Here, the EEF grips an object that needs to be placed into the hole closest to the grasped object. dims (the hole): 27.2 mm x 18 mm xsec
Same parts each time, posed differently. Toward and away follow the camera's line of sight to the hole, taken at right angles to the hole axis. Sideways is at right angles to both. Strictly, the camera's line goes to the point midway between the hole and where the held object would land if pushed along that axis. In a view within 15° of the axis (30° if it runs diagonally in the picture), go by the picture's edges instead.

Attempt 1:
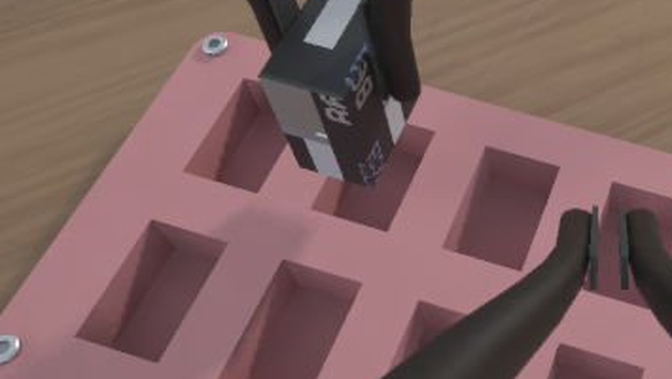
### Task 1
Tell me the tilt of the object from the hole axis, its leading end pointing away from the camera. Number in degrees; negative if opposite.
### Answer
0
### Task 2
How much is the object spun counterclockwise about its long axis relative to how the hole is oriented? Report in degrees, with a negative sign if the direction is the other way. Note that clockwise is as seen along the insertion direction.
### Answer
0
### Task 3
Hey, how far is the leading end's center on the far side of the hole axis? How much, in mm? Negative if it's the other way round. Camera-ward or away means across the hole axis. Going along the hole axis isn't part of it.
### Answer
-0.4
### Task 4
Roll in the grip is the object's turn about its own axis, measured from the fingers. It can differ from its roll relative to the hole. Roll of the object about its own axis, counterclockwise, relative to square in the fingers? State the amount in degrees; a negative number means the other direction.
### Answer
0
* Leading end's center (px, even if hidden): [363, 130]
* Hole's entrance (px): [374, 169]

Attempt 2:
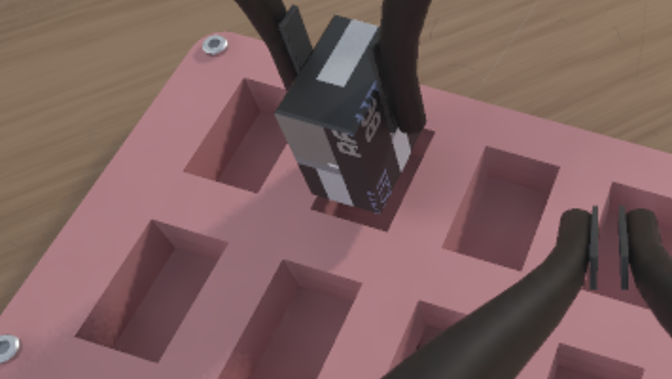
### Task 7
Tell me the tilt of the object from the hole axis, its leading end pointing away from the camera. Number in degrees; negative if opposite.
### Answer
0
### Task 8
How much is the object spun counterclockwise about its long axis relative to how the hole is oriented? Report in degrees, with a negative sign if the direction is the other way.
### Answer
0
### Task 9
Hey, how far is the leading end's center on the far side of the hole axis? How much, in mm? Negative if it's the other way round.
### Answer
0.0
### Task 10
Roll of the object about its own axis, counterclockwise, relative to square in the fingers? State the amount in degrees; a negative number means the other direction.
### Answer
0
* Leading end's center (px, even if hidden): [371, 157]
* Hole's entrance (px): [374, 169]
